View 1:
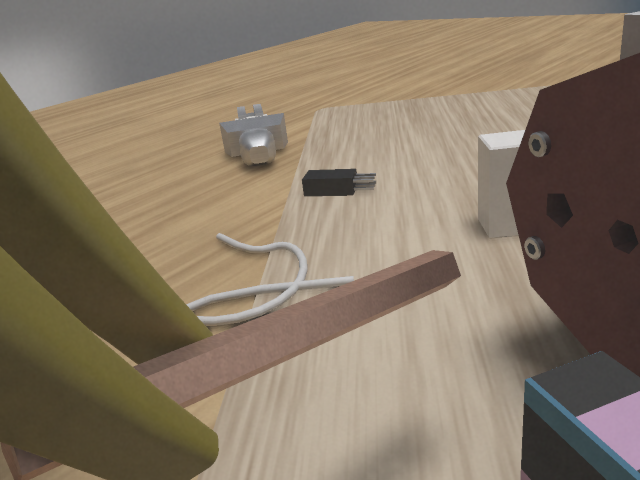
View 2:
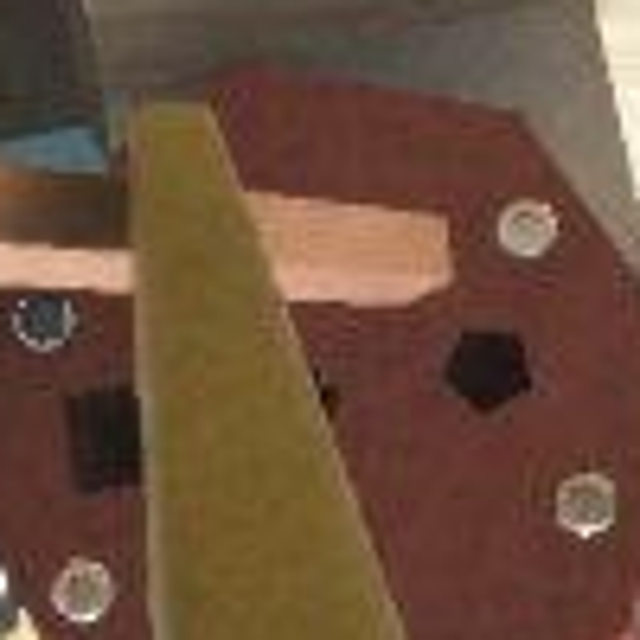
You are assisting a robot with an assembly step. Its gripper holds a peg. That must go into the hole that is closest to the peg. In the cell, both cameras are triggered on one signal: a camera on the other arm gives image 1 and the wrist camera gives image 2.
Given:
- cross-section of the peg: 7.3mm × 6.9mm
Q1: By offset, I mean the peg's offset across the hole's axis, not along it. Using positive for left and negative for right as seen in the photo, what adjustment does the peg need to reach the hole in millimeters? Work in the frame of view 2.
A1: -3.3 mm

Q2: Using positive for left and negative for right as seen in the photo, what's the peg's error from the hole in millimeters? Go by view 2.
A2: +3.3 mm

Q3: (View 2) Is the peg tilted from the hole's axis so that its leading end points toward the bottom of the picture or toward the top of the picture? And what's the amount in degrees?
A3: 11° up

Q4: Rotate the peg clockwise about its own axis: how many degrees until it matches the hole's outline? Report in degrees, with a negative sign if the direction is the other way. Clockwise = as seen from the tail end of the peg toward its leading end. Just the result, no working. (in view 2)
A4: -6

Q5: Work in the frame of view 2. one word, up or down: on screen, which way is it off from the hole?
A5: up

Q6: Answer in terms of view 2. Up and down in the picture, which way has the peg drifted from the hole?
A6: Up

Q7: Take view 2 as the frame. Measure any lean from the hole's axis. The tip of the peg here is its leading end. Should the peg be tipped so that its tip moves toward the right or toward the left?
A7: Its tip should move toward the left.

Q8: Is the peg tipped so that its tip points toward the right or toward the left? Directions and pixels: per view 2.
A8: Its tip points toward the right.

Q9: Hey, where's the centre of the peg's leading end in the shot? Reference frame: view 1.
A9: (444, 266)

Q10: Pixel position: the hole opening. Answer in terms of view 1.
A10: (558, 209)

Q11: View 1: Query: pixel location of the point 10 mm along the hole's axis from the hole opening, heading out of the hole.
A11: (518, 221)

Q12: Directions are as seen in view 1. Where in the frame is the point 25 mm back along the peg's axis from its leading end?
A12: (348, 308)

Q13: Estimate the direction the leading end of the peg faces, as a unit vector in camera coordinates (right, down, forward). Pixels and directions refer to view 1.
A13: [0.74, -0.23, 0.63]

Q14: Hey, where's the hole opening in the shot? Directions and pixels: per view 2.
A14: (488, 367)

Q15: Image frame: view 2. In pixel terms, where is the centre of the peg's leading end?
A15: (410, 253)

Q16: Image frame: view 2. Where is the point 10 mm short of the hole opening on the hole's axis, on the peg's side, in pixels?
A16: (478, 340)

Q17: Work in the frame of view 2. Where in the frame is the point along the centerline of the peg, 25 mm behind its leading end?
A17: (264, 240)

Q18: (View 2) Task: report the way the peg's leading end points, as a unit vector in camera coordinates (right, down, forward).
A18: [0.51, 0.09, 0.85]

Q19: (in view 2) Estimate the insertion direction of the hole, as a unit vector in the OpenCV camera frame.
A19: [0.24, 0.32, 0.92]

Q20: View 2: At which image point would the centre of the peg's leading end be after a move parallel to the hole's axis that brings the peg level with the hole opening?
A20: (446, 345)

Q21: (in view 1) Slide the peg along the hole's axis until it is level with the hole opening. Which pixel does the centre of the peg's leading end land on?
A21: (568, 225)
